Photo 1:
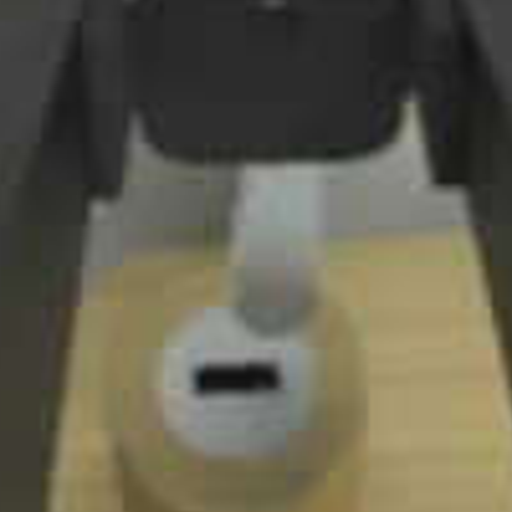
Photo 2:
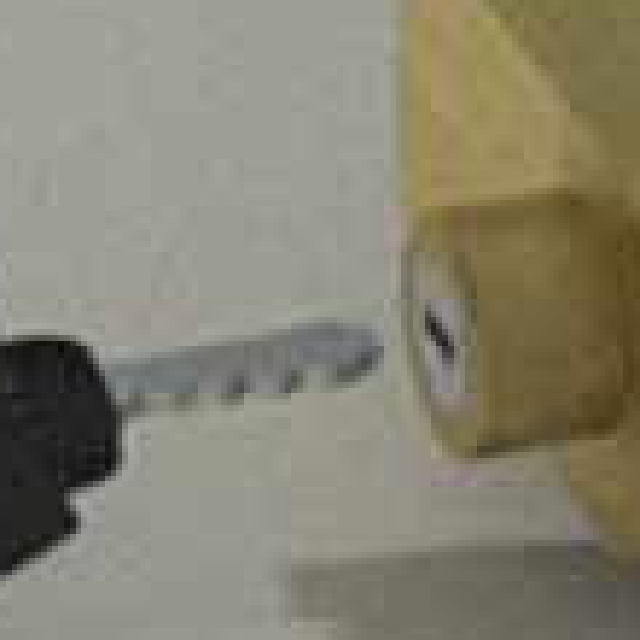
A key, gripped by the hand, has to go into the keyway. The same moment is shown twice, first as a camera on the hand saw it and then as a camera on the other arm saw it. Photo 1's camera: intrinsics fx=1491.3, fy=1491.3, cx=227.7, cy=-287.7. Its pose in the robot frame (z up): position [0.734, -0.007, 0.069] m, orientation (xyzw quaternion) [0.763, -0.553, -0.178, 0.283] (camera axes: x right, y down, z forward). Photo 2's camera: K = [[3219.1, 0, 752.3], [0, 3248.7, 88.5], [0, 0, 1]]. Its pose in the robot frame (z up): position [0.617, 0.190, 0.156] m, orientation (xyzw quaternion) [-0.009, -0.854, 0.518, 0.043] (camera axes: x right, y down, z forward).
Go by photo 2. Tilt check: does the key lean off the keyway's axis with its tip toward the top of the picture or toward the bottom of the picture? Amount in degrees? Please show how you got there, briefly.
Tip at [376, 346]
30 mm back along its center line: [33, 415]
If it were straight, that would be at [34, 408]
The difference has a component of 6.8 px toward the bottom of the picture
At about 12.07 px/mm, that's 6.8 / 12.07 = 0.6 mm
Its rear end leans asin(0.6 / 30) = 1° that way, so its tip points toward the top of the picture
So: Up, 1°
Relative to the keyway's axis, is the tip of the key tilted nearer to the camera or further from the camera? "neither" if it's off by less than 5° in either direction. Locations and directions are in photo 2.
neither
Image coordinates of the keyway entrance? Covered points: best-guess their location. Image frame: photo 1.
[235, 378]
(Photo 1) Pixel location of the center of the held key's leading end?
[270, 325]
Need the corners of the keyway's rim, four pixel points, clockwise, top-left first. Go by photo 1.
[190, 365], [279, 360], [281, 391], [191, 397]
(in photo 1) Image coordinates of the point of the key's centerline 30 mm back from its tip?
[271, 88]
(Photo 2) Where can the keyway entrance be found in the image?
[440, 337]
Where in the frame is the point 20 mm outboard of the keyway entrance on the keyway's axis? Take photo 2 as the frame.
[215, 377]
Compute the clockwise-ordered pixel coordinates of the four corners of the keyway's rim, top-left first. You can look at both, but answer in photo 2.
[426, 302], [455, 345], [454, 372], [425, 328]
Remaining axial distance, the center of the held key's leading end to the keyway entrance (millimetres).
4.7 mm
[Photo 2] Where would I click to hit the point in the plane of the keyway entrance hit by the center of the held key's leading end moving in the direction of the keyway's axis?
[428, 337]
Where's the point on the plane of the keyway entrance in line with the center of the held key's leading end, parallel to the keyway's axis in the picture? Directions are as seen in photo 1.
[271, 354]
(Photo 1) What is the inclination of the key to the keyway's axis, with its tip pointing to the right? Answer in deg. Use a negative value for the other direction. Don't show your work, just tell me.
-1
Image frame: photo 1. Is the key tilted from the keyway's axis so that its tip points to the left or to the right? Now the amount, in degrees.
Left, 1°
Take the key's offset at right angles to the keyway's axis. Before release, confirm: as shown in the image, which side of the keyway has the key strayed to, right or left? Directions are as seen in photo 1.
Right
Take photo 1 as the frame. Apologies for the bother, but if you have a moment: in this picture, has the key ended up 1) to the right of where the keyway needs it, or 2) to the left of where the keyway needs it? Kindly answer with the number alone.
1
